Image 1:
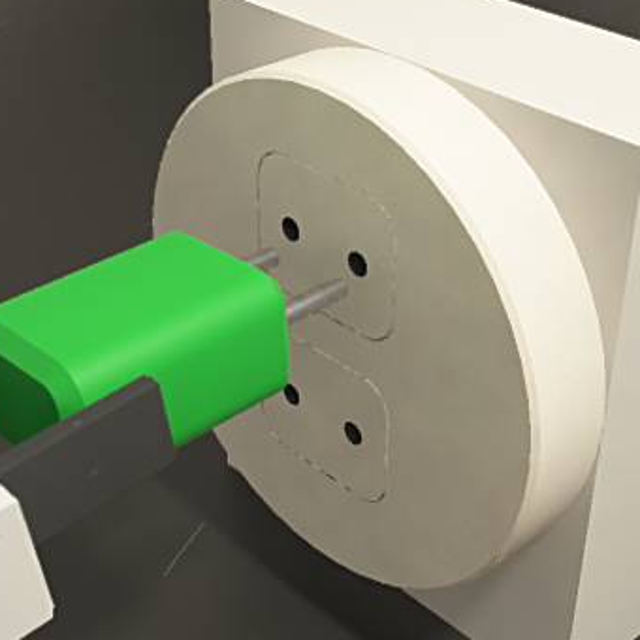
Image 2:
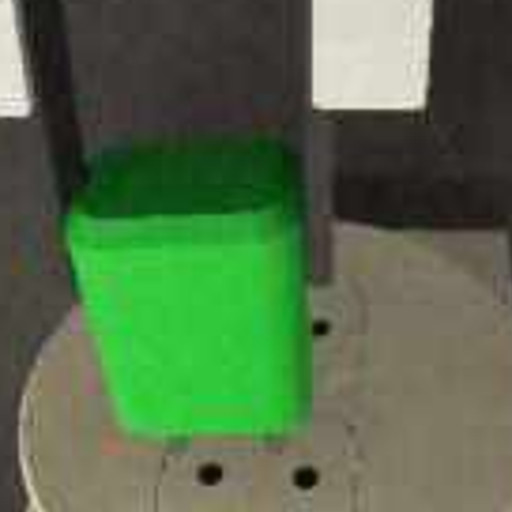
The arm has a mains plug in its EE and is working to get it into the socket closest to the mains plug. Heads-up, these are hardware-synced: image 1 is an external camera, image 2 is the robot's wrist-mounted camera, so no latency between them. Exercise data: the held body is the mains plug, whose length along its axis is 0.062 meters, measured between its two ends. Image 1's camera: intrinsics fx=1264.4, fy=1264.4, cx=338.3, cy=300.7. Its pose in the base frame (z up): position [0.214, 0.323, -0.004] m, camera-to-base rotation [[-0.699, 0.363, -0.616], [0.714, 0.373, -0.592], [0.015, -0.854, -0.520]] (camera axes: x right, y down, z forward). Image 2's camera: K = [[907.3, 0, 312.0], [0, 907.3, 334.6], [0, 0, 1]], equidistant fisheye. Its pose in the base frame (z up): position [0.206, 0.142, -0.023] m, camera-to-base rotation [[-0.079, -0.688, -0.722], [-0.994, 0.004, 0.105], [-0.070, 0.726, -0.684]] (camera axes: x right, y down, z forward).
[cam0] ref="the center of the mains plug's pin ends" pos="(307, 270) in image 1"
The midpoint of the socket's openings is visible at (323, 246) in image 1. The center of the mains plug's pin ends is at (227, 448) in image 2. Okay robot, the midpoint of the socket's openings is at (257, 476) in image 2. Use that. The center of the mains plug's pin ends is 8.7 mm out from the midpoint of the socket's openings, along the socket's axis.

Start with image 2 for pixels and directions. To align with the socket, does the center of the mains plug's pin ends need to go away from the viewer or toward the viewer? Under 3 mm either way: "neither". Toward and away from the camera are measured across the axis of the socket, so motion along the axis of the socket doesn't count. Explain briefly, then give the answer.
Image 2: leading end at (227, 448), socket at (257, 476)
Image 1: leading end at (307, 270), socket at (323, 246)
Let g be the gap along the axis, d the offset away from image 2's camera, and s the offset to the right in image 2
s ≈ -4.7 mm
In image 2 it looks 6.0 mm out along the axis: 0.58 g + 0.82 d + 0.02 s = 6.0
In image 1 it looks 3.0 mm across the axis (down is positive): 0.93 d - 0.37 s = 3.0
Solving: g = 8.6 mm, d = 1.4 mm
=> neither

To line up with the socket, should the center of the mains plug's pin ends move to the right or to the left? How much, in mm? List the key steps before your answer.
Leading end at (227, 448), socket at (257, 476)
Gap along the axis ≈ 8.7 mm
Pushed straight in, it lands at (233, 474)
Its miss has a component of 23.7 px to the left
Scale that way ≈ 5.09 px/mm
Offset = 23.7 / 5.09 = 4.7 mm
=> Right, 4.7 mm

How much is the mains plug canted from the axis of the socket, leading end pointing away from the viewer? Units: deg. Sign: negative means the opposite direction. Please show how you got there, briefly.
If it were straight, the mains plug would be seen about 37° from end-on
It's seen about 38° from end-on
Its back end leans 38 - 37 = 1° away from the viewer, so its leading end points toward the viewer
=> -1

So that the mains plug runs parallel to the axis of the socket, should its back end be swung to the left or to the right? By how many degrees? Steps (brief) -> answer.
Leading end at (227, 448)
50 mm back along its center line: (193, 243)
If it were straight, that would be at (188, 248)
The difference has a component of 5.7 px to the right
At about 6.67 px/mm, that's 5.7 / 6.67 = 0.9 mm
Its back end leans asin(0.9 / 50) = 1° that way, so its leading end points to the left
=> Left, 1°

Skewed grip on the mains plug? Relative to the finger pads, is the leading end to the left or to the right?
Right

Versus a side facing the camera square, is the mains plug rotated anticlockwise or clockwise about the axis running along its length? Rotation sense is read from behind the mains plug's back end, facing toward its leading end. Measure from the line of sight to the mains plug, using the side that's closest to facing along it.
Clockwise

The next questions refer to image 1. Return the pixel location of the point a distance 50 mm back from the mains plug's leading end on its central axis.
(83, 378)

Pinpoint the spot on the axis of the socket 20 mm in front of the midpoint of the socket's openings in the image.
(244, 281)

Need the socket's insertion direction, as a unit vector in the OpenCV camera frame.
[0.72, -0.35, 0.60]

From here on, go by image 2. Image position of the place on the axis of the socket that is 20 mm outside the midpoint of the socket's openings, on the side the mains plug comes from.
(246, 412)

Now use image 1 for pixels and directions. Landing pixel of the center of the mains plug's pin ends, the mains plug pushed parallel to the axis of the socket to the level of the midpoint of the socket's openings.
(340, 255)
